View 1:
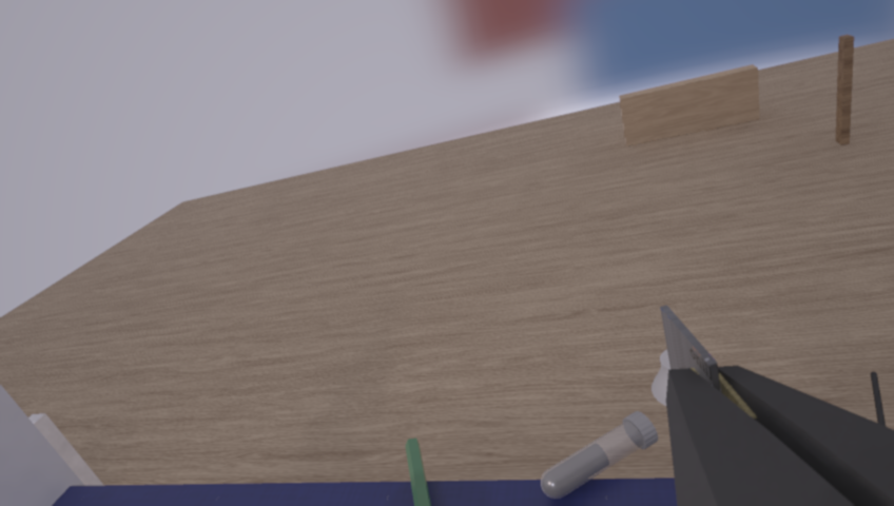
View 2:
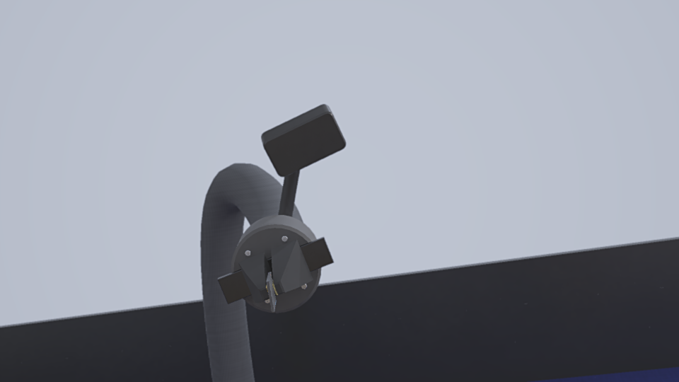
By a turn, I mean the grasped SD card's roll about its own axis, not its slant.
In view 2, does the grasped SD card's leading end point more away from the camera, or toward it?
Toward
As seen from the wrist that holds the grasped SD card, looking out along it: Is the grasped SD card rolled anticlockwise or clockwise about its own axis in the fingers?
Anticlockwise
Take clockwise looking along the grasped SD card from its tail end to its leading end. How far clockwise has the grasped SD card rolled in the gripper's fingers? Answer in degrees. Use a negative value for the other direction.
-12
